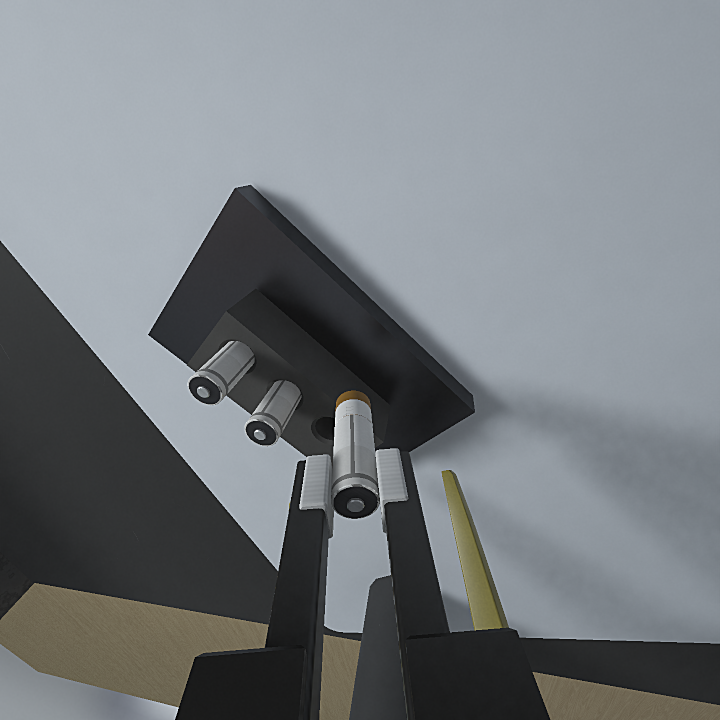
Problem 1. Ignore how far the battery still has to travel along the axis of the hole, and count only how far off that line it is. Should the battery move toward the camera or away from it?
away
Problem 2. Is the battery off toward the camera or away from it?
toward
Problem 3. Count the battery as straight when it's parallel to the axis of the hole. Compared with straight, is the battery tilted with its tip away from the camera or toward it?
It's tilted with its tip away from the camera.
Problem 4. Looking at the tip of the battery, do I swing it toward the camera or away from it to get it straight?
Toward
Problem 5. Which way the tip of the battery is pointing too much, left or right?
It points too much to the left.
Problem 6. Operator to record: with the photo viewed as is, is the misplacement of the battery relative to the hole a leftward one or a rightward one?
Rightward
